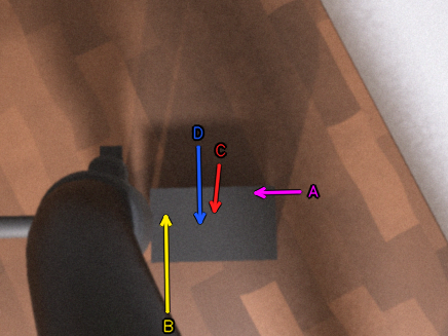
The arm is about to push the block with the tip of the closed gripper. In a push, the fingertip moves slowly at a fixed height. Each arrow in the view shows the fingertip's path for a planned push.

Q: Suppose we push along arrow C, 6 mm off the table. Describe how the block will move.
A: It slides along with almost no turn.

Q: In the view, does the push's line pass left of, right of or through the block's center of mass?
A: Through it

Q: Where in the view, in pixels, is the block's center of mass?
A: [213, 224]

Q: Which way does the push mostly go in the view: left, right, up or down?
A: down
